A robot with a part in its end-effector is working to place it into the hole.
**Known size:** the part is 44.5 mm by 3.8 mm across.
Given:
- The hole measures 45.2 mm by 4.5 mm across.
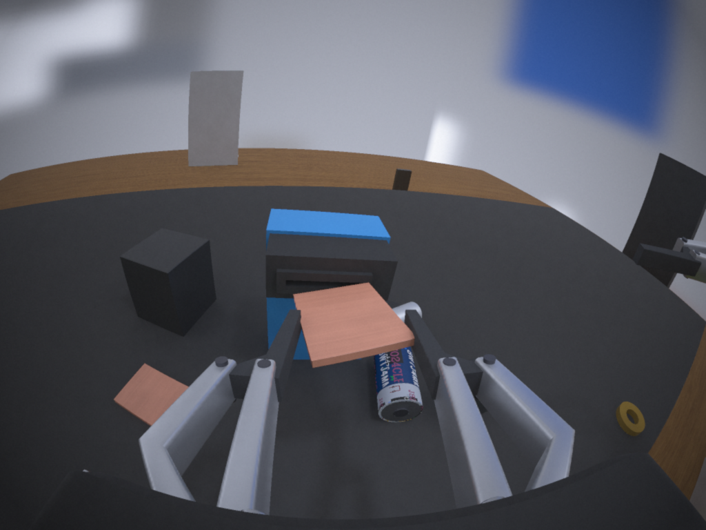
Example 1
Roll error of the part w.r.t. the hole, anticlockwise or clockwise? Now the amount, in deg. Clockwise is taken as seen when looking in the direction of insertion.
anticlockwise, 8°
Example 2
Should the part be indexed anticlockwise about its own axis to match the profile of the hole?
no
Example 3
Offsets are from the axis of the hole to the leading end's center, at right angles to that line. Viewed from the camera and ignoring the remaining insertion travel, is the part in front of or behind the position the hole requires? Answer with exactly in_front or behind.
behind
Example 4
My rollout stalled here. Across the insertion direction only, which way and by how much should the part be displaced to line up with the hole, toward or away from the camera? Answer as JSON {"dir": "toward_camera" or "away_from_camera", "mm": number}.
{"dir": "toward_camera", "mm": 2}
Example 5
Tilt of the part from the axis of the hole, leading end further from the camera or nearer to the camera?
further
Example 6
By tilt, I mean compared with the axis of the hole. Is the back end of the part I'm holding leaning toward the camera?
Yes.
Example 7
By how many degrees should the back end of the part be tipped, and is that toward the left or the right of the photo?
9°, toward the left.
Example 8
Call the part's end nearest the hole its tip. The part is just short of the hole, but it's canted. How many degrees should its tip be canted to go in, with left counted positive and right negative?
-9°
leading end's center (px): (332, 291)
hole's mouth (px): (324, 284)
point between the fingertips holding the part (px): (353, 319)
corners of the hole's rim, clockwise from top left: (285, 280), (362, 282), (361, 288), (285, 286)
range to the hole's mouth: 17.8 cm
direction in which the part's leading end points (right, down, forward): [-0.28, -0.32, 0.90]
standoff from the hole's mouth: 5 mm
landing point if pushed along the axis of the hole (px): (331, 286)
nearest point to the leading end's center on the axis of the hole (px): (325, 289)
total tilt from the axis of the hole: 15°
